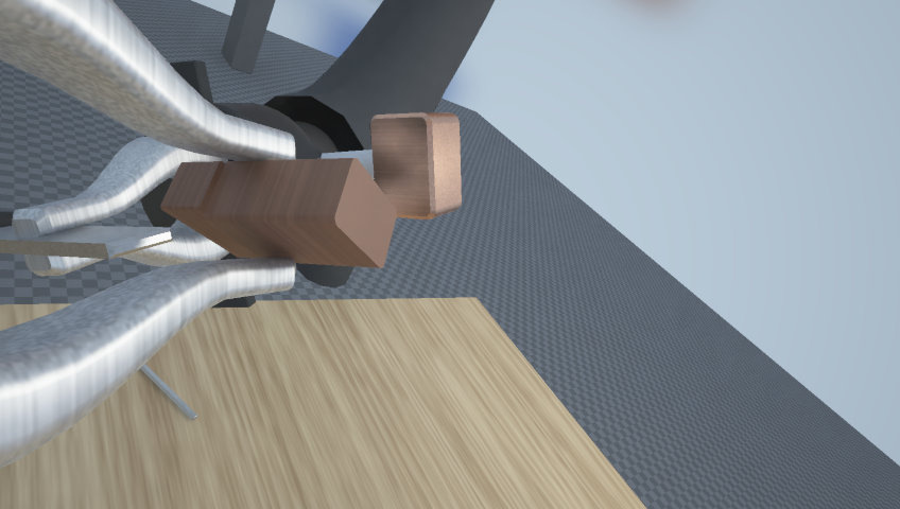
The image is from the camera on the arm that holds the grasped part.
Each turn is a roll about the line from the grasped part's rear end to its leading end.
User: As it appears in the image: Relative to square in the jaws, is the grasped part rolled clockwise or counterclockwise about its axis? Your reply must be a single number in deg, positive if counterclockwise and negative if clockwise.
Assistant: -27
